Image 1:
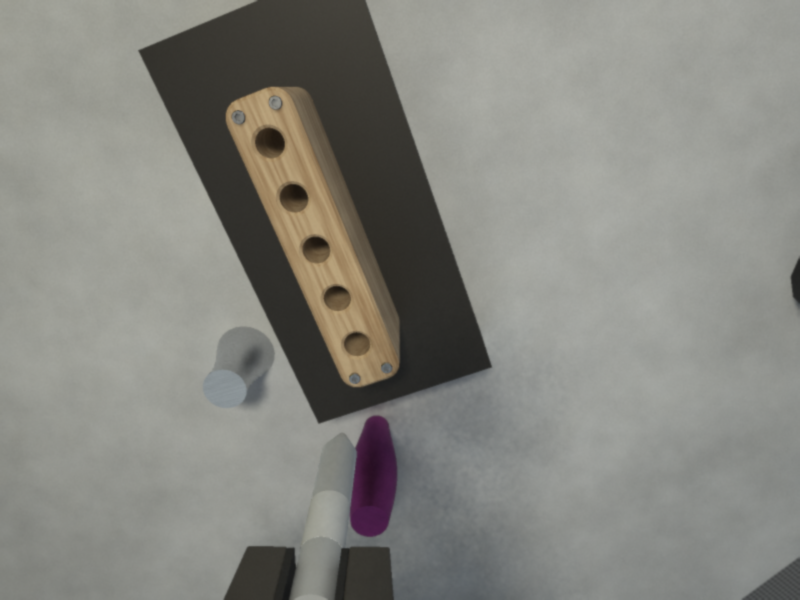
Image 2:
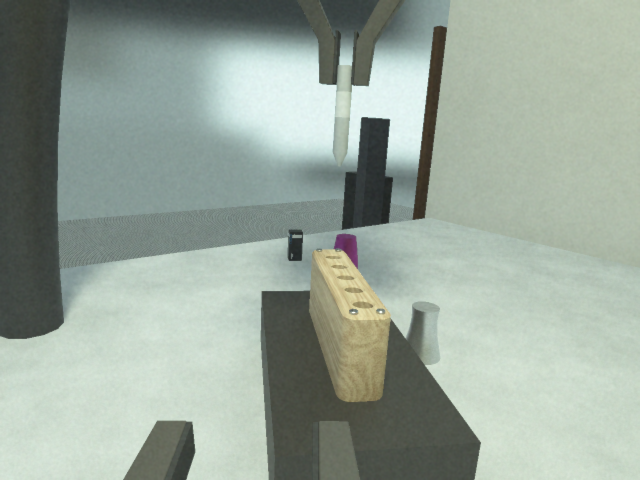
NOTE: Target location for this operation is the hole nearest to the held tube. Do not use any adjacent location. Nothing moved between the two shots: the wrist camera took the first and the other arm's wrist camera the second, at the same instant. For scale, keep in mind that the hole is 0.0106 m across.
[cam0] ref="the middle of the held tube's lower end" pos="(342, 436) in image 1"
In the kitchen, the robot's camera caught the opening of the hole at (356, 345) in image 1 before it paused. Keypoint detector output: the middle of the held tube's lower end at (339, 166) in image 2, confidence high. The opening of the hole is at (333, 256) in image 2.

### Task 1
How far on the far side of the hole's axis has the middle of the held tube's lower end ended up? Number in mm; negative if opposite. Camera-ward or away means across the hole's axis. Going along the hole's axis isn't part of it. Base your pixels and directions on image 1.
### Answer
1
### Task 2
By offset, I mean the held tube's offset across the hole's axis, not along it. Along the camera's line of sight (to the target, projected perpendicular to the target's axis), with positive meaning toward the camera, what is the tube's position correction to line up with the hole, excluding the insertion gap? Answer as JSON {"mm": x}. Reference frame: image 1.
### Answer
{"mm": 1}
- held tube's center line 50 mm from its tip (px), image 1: (320, 564)
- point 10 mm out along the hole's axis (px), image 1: (354, 356)
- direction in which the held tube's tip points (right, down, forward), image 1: [-0.01, -0.35, 0.94]
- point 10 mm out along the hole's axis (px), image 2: (334, 242)
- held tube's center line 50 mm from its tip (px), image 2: (344, 87)
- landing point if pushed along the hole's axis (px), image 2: (333, 255)
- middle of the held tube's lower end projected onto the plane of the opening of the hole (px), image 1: (357, 348)
